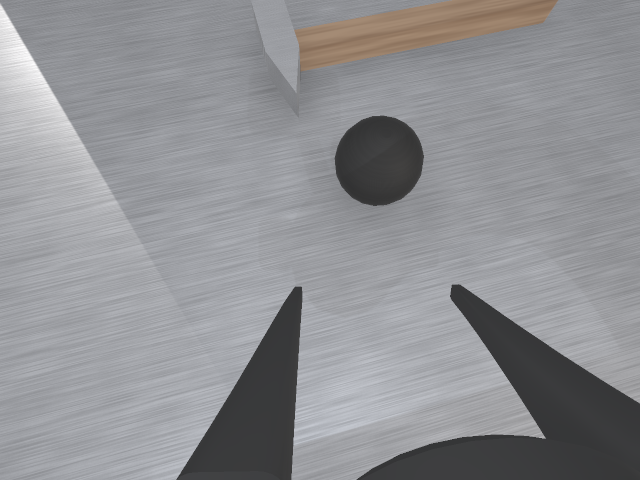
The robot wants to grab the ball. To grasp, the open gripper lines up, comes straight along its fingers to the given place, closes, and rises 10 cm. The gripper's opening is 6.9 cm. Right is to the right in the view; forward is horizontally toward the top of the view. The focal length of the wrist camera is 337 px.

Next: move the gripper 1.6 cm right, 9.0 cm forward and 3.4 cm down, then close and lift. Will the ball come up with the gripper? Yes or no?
Yes

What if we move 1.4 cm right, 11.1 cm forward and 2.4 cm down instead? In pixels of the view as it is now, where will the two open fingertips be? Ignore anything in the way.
(329, 129) and (436, 128)

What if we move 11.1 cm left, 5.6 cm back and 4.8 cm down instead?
(97, 412) and (226, 410)

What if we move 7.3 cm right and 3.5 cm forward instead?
(450, 223) and (587, 222)

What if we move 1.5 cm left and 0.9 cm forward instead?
(271, 274) and (417, 273)

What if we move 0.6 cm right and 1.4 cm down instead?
(315, 298) and (452, 296)

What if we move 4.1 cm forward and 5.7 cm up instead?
(297, 142) and (495, 140)

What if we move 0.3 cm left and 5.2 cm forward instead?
(299, 192) and (432, 191)
